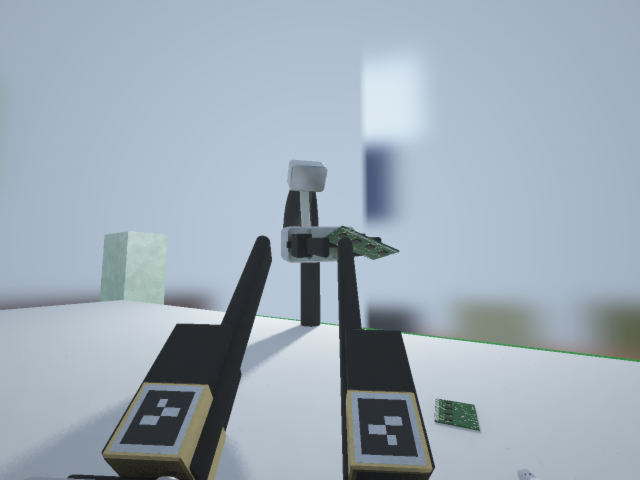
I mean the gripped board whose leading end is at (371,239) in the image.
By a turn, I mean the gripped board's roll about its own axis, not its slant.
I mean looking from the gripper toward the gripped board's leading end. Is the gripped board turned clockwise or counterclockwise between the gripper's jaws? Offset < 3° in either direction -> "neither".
counterclockwise
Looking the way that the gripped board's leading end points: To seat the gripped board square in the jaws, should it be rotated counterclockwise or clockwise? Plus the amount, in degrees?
clockwise, 21°
